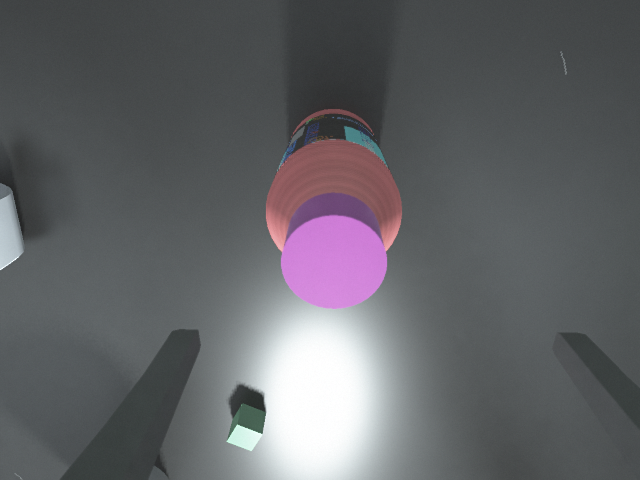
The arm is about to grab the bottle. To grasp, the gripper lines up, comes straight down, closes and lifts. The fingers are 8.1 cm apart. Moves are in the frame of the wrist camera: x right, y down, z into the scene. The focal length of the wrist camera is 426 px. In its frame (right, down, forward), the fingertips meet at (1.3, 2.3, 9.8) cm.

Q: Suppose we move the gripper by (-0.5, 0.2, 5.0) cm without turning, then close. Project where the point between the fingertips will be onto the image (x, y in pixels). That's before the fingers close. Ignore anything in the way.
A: (340, 312)

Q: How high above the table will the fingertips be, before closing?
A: 9.3 cm

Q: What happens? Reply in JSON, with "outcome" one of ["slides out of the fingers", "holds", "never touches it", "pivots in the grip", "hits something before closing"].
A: {"outcome": "never touches it"}
